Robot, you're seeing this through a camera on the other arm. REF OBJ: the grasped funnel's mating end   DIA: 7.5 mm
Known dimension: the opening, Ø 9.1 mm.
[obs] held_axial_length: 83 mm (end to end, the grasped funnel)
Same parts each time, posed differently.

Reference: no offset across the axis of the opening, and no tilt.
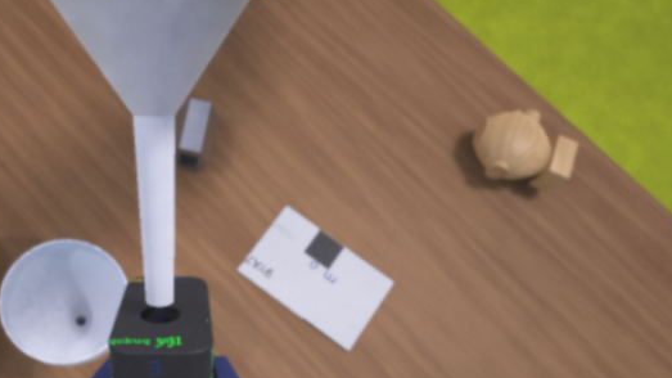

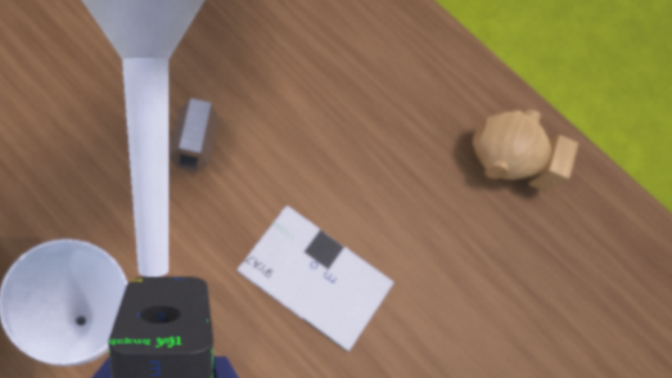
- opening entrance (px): [160, 314]

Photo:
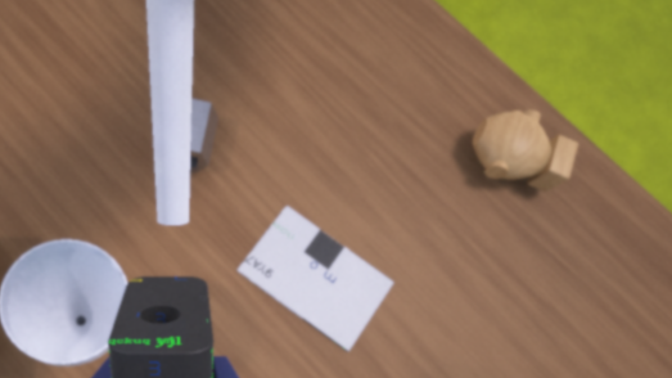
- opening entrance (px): [160, 314]

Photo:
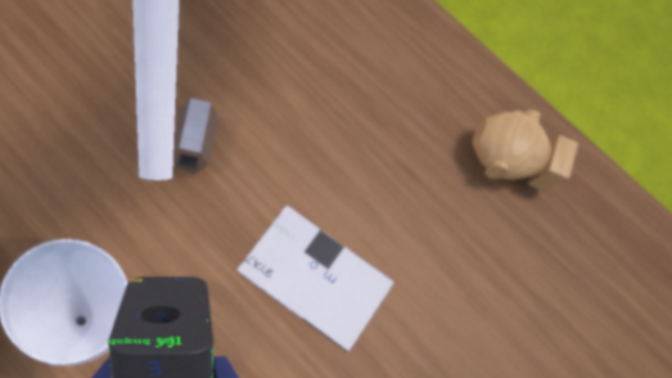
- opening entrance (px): [160, 314]

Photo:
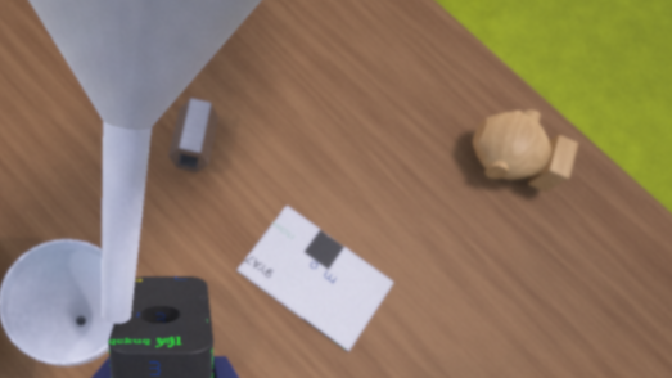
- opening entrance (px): [160, 314]

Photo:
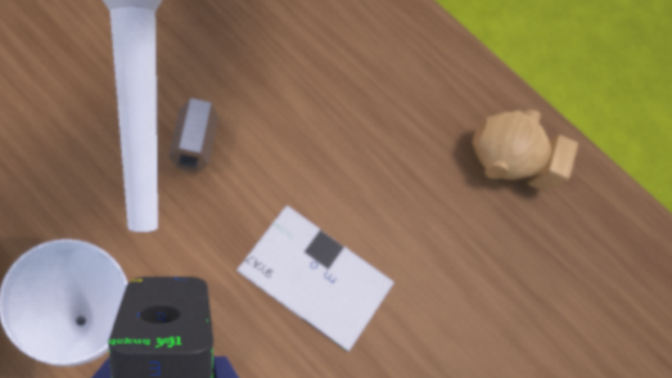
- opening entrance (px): [160, 314]

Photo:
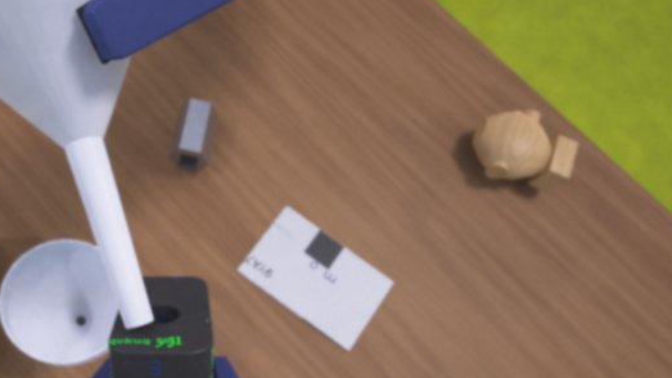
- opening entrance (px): [160, 314]
